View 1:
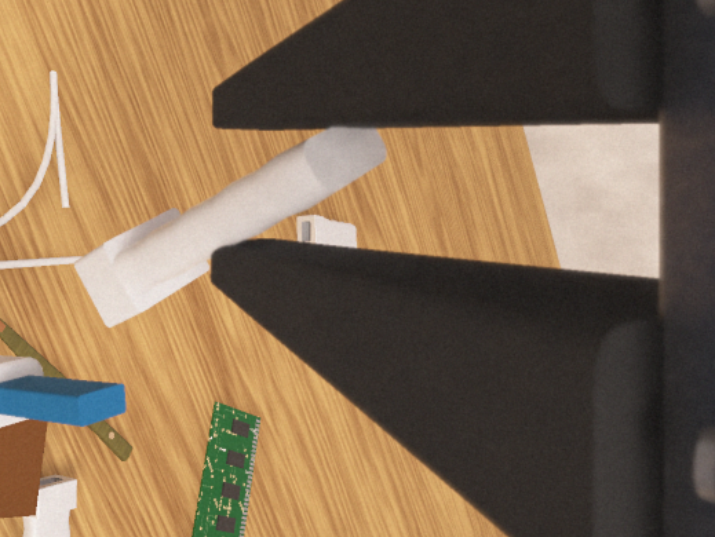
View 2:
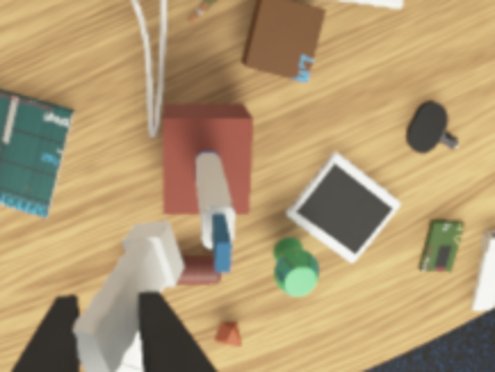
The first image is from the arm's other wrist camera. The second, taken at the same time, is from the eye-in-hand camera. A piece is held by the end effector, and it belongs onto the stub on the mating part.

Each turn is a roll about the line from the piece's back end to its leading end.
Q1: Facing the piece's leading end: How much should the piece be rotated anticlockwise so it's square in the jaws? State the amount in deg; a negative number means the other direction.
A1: 18

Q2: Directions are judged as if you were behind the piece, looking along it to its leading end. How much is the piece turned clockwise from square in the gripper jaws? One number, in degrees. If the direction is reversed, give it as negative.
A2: -18

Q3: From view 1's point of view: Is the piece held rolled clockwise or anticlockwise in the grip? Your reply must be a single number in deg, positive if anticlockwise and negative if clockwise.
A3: 18

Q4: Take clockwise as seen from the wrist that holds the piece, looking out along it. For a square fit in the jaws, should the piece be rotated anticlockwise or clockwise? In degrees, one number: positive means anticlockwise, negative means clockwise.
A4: -18
